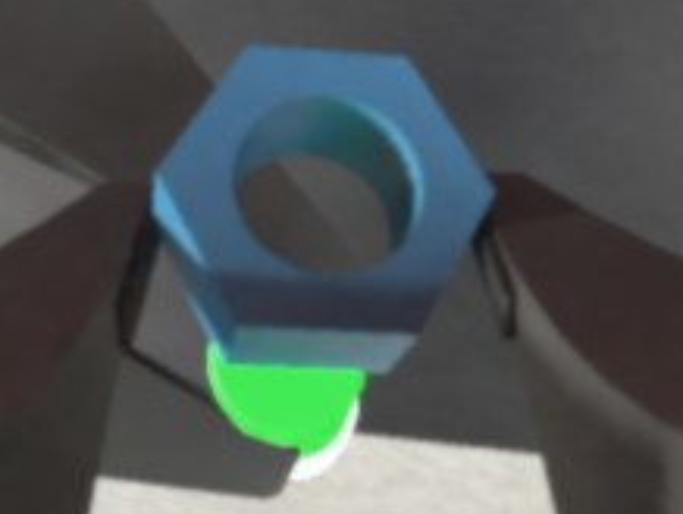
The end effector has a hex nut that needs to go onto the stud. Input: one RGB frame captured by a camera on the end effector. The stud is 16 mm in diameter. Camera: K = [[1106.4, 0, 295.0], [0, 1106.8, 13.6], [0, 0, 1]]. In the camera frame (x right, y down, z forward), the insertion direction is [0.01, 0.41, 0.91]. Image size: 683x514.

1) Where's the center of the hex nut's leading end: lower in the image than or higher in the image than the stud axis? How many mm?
higher, 10.2 mm
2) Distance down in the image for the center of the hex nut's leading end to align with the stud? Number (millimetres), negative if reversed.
10.2
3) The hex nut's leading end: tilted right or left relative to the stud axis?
left
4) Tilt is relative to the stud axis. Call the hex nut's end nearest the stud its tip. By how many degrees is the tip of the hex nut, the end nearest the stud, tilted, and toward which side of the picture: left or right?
8° to the left
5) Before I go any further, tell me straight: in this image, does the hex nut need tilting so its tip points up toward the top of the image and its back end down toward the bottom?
Yes
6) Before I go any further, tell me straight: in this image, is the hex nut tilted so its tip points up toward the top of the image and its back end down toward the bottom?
No
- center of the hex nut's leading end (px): (305, 234)
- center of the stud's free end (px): (287, 353)
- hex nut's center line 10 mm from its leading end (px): (321, 196)
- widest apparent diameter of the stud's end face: 153 px
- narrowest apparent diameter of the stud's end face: 147 px
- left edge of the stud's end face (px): (214, 353)
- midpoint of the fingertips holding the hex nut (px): (312, 191)
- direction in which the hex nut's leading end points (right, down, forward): [-0.13, 0.51, 0.85]
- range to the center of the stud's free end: 11.4 cm
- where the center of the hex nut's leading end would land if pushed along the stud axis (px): (305, 249)
